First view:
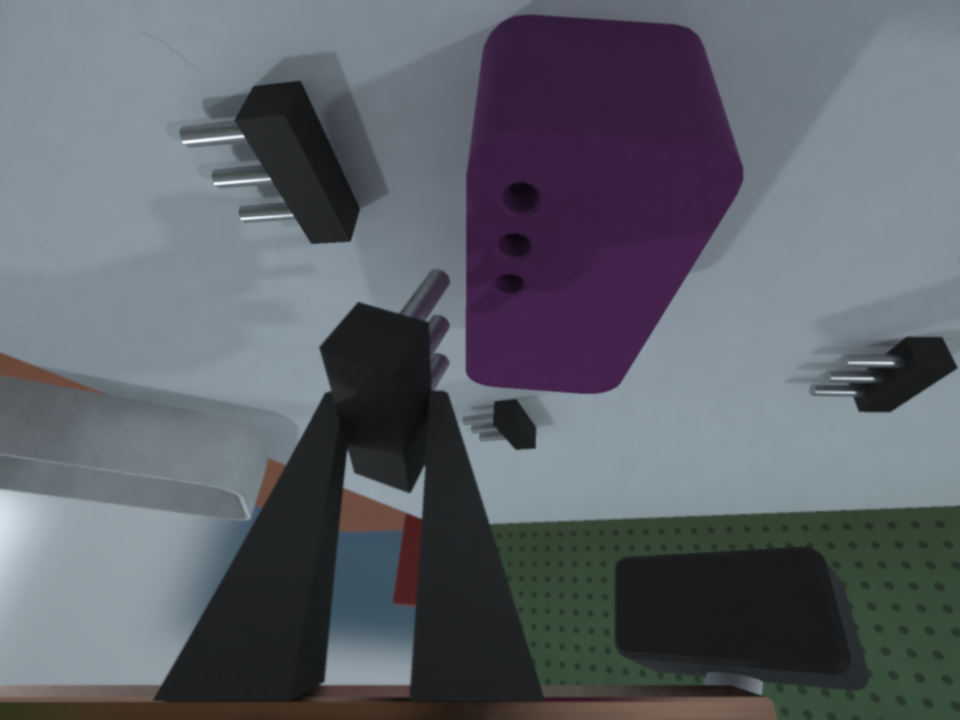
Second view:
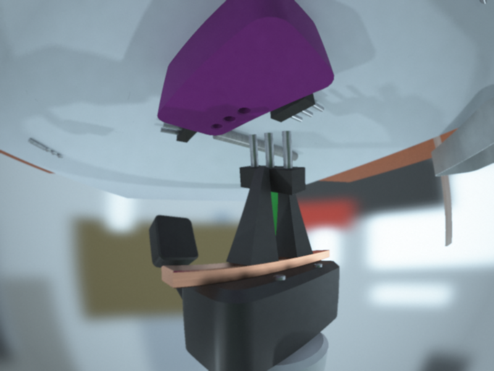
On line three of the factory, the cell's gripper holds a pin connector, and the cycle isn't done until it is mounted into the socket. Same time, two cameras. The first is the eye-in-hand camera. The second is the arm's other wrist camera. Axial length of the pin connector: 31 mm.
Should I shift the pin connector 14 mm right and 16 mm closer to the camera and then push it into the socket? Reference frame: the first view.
Not yet. Swing the pin connector's rear end 17 deg right and 12 deg farther from the camera, pivoting on its leading end. Then make that move, and guide it straight in.
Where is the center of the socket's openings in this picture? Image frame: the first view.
(514, 248)
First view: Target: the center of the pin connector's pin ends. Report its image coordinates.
(440, 322)
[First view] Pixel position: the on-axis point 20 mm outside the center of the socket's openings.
(510, 330)
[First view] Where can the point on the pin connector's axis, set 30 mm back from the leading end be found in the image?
(373, 427)
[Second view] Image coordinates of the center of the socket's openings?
(229, 119)
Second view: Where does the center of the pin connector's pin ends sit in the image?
(268, 132)
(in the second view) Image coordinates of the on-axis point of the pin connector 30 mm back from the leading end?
(271, 186)
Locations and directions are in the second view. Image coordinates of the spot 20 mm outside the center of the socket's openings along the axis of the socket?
(229, 152)
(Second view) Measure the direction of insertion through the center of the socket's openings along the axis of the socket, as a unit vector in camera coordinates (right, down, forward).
[-0.01, -0.99, 0.17]
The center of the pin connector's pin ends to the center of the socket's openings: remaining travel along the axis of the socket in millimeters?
9 mm
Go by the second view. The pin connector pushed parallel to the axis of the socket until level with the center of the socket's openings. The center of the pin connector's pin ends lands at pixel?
(267, 118)
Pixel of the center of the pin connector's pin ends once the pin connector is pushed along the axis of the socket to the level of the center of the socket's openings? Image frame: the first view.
(444, 291)
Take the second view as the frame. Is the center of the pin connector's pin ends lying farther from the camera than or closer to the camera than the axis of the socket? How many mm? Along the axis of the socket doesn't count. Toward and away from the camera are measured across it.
0 mm
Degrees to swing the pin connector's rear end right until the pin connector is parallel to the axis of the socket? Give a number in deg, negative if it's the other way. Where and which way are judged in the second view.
-2
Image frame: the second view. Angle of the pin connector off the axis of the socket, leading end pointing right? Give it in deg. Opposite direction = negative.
-2
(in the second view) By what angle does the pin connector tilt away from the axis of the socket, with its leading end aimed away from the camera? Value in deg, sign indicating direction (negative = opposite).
-21
